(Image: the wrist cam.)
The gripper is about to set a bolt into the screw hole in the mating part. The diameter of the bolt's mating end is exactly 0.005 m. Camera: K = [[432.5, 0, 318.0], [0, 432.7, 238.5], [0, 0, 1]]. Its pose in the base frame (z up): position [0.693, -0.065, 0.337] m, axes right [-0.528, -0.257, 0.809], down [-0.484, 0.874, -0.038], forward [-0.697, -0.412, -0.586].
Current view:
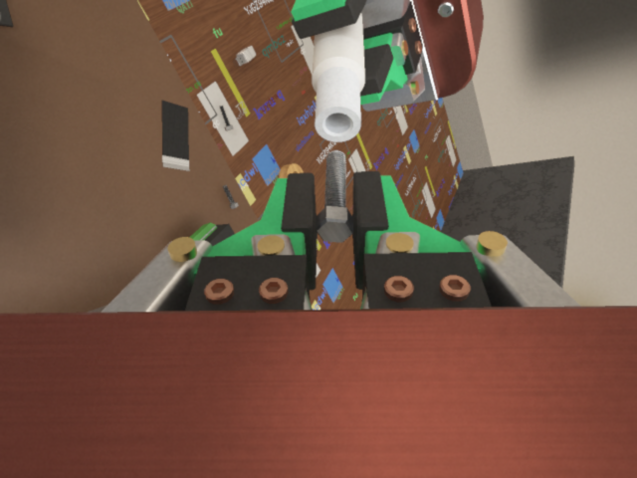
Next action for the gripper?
Swing the bolt's back end 5° away from the viewer, pivoting on its tip. Move the bolt 6 mm toward the viewer. Then guide it straight in.

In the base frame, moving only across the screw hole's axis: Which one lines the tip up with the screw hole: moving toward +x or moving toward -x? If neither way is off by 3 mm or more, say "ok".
+x

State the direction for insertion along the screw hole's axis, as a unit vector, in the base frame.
[0.00, -0.96, -0.27]

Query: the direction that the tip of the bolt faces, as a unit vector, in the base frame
[-0.08, -0.95, -0.31]

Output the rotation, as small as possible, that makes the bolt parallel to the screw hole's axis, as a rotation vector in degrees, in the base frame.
[-3, -1, 5]

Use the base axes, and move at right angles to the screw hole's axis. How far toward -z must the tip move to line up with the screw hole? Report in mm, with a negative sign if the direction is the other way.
-3
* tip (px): [336, 157]
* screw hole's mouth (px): [337, 125]
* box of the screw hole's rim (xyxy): [324, 114, 351, 134]
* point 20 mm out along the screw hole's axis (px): [337, 186]
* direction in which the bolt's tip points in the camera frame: [0.04, -0.78, 0.63]
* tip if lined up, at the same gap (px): [337, 139]
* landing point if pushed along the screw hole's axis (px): [336, 143]
